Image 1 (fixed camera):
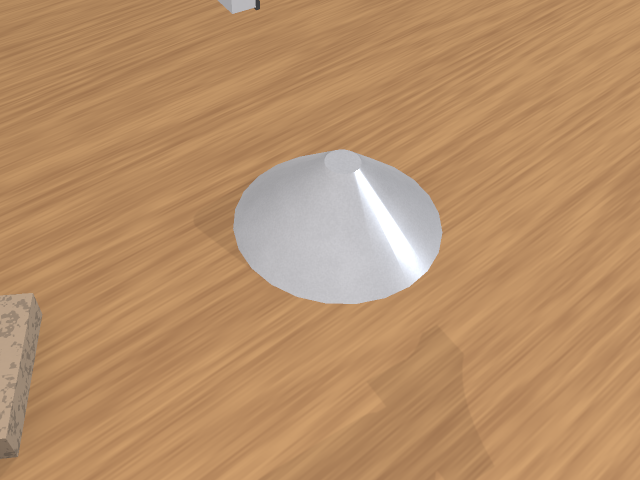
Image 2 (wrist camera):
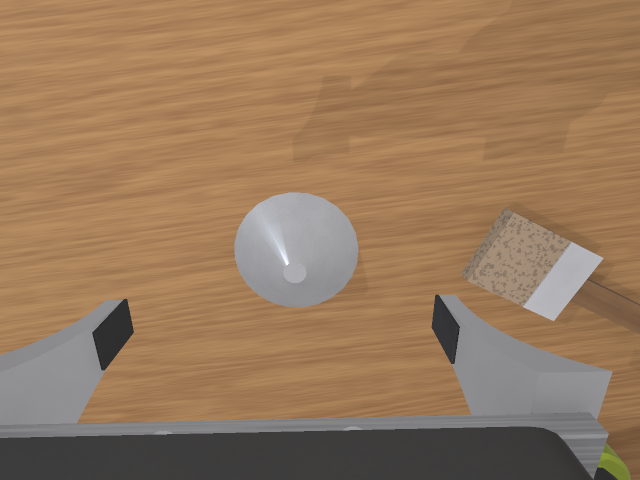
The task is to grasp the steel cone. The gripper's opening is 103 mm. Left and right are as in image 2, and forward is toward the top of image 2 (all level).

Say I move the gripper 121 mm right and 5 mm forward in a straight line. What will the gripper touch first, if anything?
Nothing
